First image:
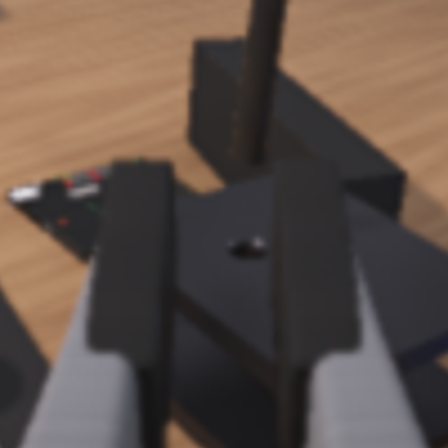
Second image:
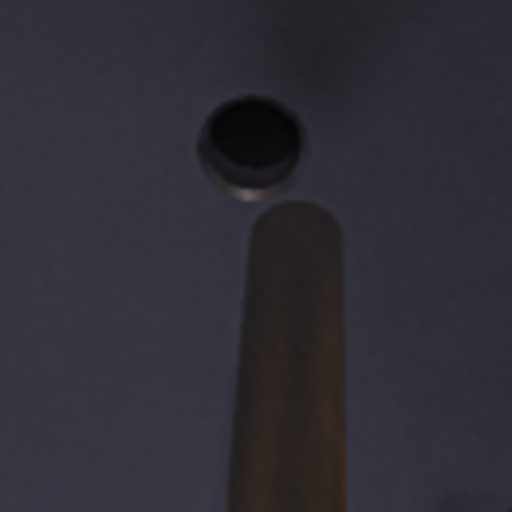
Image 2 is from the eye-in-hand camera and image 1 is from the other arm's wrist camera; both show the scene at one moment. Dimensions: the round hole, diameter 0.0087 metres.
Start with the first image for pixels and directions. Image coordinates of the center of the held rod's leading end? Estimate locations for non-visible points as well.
(248, 158)
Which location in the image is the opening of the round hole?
(248, 249)
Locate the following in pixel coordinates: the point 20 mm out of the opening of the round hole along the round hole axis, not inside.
(255, 170)
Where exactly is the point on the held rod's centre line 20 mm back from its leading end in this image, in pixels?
(259, 74)
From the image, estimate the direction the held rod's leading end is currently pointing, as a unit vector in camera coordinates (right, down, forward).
[-0.12, 0.94, 0.33]
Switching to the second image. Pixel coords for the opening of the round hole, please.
(253, 148)
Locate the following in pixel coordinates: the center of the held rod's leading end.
(296, 244)
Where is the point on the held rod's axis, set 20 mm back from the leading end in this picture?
(291, 363)
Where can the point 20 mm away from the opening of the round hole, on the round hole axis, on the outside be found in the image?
(245, 233)
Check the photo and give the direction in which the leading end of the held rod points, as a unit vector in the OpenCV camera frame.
[0.03, -0.50, 0.87]
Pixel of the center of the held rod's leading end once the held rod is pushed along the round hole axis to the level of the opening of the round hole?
(299, 155)
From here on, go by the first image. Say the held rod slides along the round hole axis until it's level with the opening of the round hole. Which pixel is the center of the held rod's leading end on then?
(240, 240)
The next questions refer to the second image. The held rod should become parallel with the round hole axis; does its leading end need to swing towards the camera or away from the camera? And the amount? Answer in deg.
3° away
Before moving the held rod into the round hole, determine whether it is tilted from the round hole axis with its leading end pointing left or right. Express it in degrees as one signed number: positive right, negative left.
0
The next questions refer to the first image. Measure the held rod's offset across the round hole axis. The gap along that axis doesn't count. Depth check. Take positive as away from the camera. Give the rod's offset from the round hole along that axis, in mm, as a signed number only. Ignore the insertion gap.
+3.9
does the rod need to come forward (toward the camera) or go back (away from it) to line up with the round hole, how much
forward, 3.9 mm
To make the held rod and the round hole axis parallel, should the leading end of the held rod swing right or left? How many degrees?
2° right
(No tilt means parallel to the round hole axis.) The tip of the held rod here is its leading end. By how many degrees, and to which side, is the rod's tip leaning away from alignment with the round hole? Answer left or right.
2 degrees, left
